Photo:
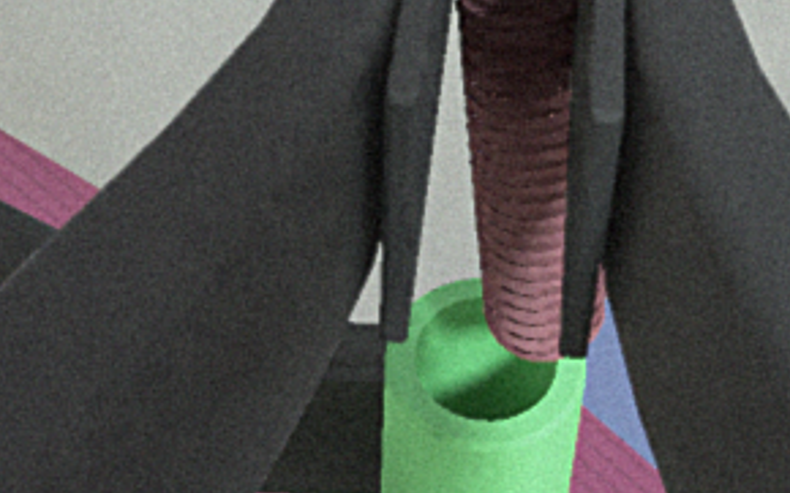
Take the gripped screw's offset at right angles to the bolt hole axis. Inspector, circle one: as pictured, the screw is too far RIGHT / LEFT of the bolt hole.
Right

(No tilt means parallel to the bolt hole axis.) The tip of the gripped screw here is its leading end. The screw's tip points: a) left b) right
b
